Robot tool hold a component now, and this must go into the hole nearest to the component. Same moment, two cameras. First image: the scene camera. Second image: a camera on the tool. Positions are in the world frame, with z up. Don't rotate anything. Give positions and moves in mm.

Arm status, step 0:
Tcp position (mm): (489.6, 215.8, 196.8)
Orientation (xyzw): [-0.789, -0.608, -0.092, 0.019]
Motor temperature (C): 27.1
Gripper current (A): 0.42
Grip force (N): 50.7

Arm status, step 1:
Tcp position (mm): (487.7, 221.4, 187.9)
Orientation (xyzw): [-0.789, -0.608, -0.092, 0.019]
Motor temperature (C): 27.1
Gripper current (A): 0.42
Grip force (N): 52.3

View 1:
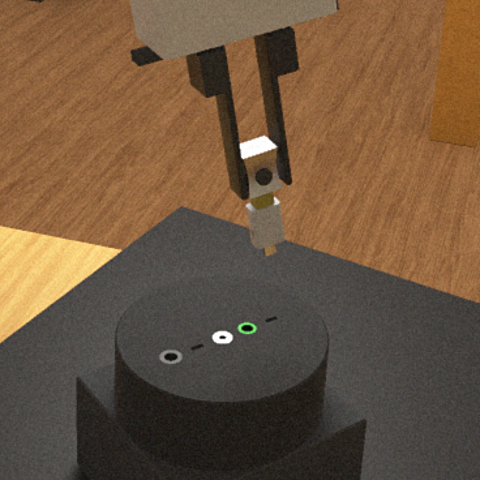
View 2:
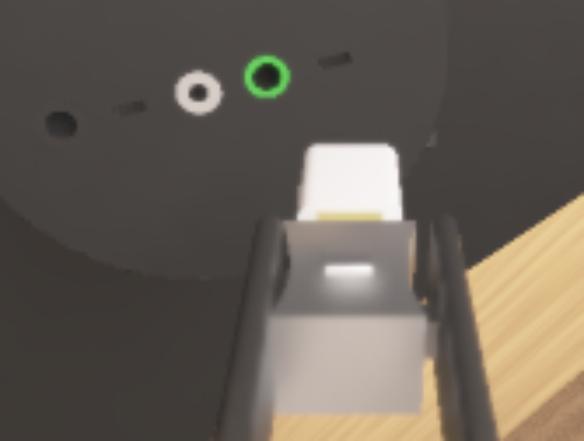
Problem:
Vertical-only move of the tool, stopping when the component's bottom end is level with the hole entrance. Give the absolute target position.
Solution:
(487.7, 221.4, 144.9)

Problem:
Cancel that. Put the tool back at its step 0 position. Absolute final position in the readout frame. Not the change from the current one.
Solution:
(489.6, 215.8, 196.8)
